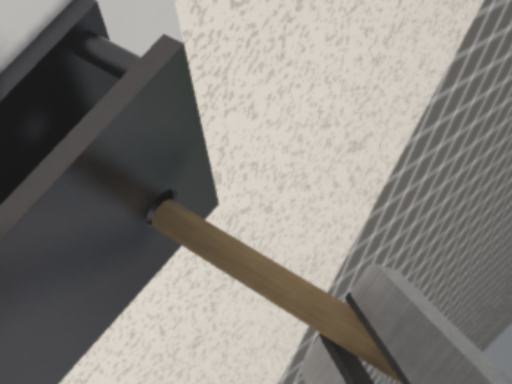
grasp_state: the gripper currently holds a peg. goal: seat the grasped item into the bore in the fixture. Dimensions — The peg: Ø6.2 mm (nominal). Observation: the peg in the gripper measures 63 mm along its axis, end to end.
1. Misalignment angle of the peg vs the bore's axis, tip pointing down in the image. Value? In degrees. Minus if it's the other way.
1
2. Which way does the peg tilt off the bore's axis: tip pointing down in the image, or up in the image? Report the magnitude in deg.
1° down
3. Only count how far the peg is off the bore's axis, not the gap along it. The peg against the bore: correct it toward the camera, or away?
away
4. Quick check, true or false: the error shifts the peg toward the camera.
True
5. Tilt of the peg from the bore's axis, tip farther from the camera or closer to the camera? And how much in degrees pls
3° farther
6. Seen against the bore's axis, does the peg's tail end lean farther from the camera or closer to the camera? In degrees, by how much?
3° closer
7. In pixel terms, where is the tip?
[163, 214]
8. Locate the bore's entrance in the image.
[162, 208]
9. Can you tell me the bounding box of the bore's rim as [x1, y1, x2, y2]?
[148, 190, 175, 225]
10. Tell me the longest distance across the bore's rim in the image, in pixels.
41
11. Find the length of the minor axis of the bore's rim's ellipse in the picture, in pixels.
18
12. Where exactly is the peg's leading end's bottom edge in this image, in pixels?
[154, 228]
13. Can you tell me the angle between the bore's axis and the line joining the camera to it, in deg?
64
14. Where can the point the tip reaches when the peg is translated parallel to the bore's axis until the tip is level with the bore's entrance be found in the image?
[156, 210]
